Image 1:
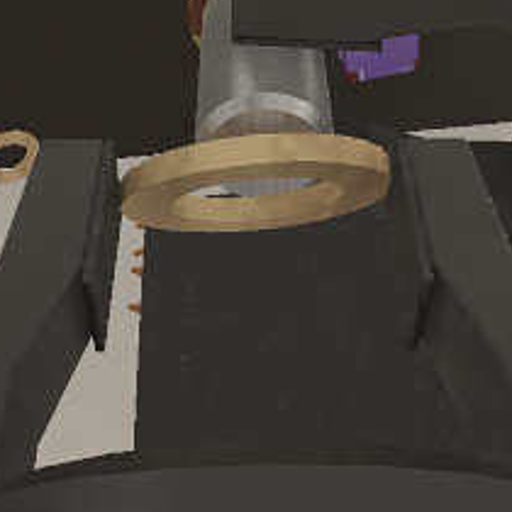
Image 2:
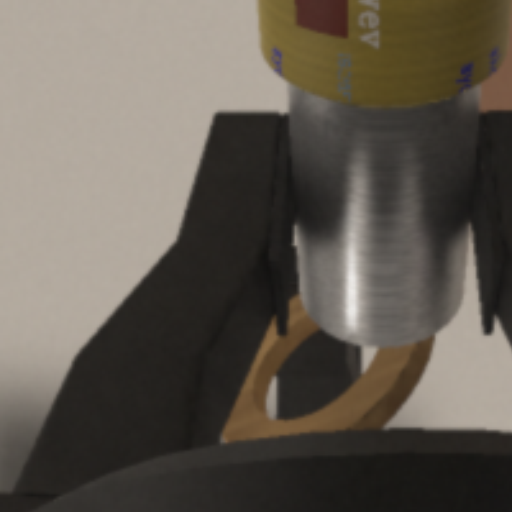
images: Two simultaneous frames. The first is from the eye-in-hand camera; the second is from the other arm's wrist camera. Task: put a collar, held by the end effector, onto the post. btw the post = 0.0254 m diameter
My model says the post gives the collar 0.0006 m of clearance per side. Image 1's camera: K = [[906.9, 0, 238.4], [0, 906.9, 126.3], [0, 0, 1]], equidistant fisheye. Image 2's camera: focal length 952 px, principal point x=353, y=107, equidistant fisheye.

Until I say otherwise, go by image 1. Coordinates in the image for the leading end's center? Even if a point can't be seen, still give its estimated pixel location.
x=254, y=176

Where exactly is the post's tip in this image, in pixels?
x=265, y=156

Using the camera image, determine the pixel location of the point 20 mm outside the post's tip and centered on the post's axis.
x=268, y=236

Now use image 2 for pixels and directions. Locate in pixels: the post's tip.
x=382, y=295

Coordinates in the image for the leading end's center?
x=315, y=357

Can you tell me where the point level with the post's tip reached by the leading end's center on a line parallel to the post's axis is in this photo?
x=311, y=285

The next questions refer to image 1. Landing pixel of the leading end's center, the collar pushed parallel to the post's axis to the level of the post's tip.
x=253, y=106

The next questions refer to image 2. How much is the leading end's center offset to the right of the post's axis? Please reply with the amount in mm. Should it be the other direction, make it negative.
-11.1

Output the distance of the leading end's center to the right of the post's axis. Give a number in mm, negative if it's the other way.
-11.1

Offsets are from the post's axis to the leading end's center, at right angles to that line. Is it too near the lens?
No

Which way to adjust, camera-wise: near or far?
Near.

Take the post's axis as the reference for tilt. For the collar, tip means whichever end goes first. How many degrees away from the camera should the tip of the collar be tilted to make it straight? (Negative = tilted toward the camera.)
-7°

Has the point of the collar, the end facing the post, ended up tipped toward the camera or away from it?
Away from it

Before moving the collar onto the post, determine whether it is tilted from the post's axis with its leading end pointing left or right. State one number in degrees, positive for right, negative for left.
-32

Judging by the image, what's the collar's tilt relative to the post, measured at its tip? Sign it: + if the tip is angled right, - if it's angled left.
-32°

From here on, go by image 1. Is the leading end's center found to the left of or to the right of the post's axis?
left

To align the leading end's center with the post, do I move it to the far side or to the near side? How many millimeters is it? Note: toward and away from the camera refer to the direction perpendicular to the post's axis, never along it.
11.2 mm to the far side

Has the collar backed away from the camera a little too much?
No
